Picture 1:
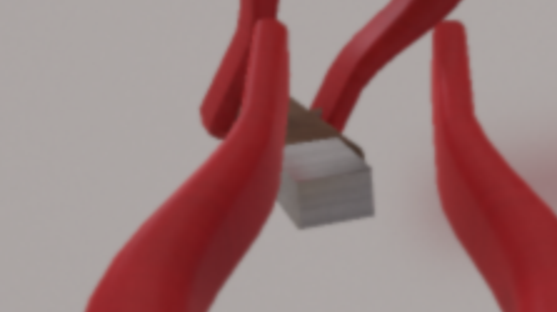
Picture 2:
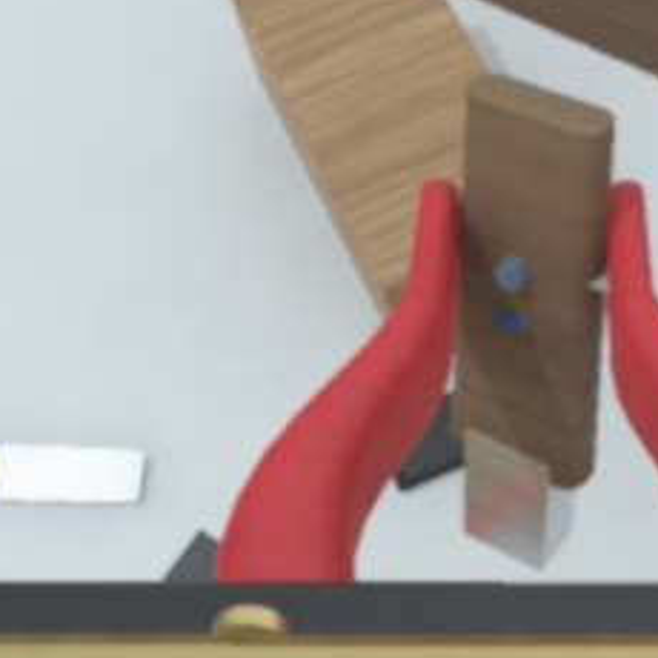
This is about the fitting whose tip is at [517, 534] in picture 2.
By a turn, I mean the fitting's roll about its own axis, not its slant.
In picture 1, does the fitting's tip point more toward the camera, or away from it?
Toward
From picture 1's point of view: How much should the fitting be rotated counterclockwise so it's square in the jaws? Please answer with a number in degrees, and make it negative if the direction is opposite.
-30
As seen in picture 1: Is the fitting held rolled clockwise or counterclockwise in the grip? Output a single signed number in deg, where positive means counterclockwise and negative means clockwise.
30
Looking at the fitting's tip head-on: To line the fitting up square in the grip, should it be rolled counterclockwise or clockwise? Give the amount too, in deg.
Clockwise, 30 degrees
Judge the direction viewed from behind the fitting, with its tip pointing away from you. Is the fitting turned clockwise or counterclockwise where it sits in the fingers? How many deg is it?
Clockwise, 30 degrees
